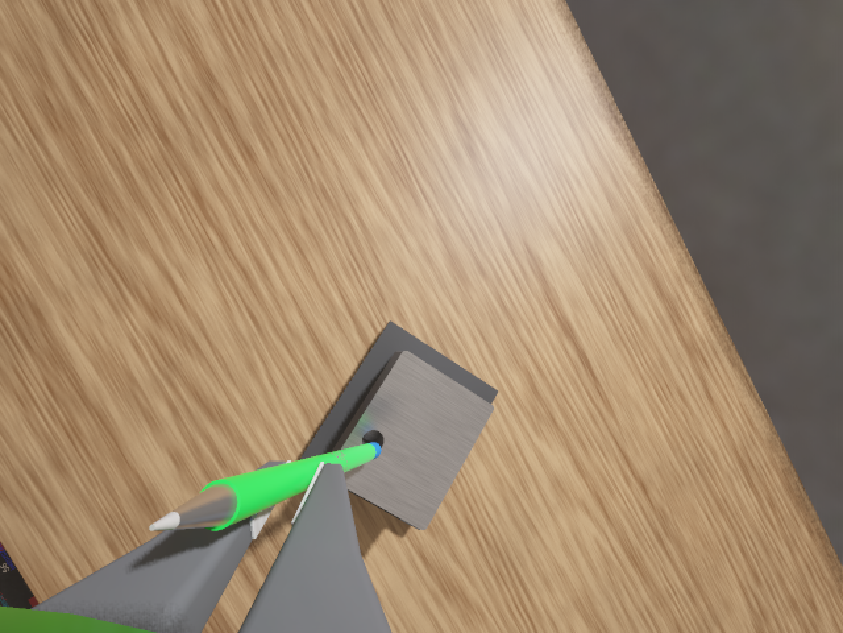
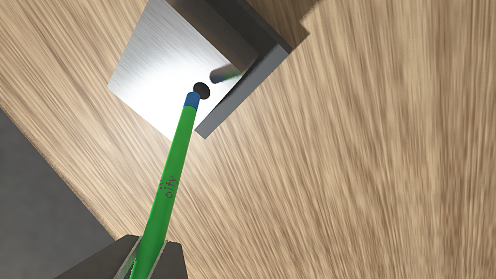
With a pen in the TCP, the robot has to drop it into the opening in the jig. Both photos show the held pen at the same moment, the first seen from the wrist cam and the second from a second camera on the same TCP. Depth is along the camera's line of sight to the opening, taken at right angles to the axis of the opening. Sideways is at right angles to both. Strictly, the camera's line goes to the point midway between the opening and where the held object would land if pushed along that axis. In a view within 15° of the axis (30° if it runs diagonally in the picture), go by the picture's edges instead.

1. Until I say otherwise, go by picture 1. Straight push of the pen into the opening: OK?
No. Tilt the pen's back end 15° to the right and 11° toward the bottom of the picture, pivoting on its leading end. Shift the pen 1.8 mm toward the top of the picture. Then guide it straight in.
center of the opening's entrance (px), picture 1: (373, 441)
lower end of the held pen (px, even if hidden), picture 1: (373, 450)
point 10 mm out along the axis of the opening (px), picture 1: (373, 445)
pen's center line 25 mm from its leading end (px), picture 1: (361, 454)
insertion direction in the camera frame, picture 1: [-0.21, 0.06, 0.98]
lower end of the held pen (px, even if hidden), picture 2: (193, 96)
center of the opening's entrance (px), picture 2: (201, 90)
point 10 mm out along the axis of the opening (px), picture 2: (194, 97)
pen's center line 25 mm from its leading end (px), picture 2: (185, 126)
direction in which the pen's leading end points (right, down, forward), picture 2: [0.04, -0.74, 0.68]
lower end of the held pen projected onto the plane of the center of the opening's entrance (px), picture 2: (201, 88)
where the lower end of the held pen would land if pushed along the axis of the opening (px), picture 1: (372, 444)
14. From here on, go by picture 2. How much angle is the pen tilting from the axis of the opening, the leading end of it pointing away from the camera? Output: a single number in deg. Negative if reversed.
0
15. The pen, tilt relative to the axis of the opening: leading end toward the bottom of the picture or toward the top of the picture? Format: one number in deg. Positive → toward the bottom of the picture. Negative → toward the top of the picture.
-19
